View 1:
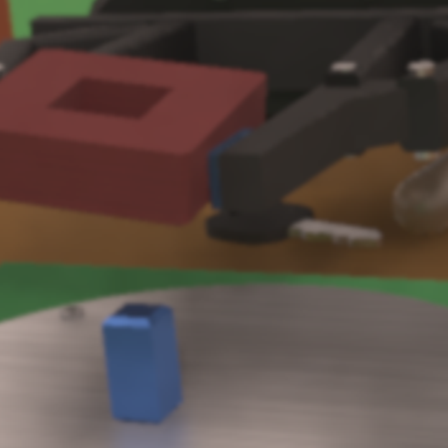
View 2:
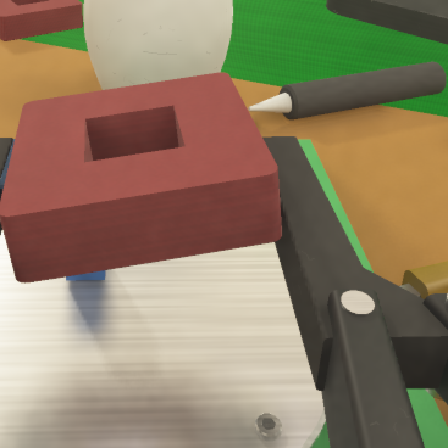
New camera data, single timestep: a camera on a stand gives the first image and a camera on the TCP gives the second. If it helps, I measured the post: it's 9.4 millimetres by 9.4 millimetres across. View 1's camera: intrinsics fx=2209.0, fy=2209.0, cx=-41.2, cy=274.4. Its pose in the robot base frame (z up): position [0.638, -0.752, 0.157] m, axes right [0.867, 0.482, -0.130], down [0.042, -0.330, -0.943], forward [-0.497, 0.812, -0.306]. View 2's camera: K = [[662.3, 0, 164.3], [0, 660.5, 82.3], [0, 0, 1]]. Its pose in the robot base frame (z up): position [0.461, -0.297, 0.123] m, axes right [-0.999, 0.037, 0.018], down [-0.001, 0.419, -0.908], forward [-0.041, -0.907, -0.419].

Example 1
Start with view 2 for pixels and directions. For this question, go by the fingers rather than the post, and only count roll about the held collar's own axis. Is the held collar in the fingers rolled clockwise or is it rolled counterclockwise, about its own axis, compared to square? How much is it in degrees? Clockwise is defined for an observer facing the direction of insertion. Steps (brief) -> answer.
Across its bottom, its midline runs from (26, 210) to (254, 173)
Square in the fingers, that would run from (27, 206) to (256, 177)
So it's rolled about 4° counterclockwise
Answer: Counterclockwise, 4°
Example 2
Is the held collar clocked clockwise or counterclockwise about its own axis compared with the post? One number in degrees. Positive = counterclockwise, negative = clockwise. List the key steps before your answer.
Across its bottom, its midline runs from (26, 210) to (254, 173)
Matched to the post, that would run from (27, 206) to (256, 177)
So it's rolled about 4° counterclockwise
Answer: 4
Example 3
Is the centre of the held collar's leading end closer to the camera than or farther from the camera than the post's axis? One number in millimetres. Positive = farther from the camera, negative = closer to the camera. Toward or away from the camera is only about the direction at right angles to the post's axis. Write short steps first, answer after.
View 2: bottom at (141, 191), post at (84, 205)
View 1: bottom at (110, 166), post at (136, 310)
Let g be the gap along the axis, d the offset away from view 2's camera, and s the offset to the right in view 2
s ≈ 12.3 mm
In view 2 it looks 1.9 mm out along the axis: 0.82 g + 0.58 d - 0.03 s = 1.9
In view 1 it looks 26.5 mm out along the axis: 0.94 g - 0.3 d + 0.13 s = 26.5
Solving: g = 19.1 mm, d = -23.1 mm
Answer: -23.1
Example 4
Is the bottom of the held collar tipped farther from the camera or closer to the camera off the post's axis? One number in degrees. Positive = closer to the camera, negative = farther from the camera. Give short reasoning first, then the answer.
Bottom at (141, 191)
10 mm back along its center line: (134, 147)
If it were straight, that would be at (141, 147)
The difference has a component of 1.2 px farther from the camera
At about 2.68 px/mm, that's 1.2 / 2.68 = 0.4 mm
Its back end leans asin(0.4 / 10) = 2° that way, so its bottom points closer to the camera
Answer: 2
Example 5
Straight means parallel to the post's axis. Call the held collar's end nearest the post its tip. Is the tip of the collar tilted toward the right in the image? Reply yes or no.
yes
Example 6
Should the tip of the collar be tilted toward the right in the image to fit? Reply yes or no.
no
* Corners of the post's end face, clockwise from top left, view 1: (109, 316), (126, 302), (163, 304), (146, 318)
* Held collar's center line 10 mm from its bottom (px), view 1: (110, 115)
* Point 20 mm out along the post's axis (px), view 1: (124, 200)
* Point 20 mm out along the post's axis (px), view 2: (81, 131)
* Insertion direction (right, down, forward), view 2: [-0.02, 0.91, 0.42]
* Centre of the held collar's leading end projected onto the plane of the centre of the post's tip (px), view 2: (141, 268)
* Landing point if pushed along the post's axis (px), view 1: (121, 265)
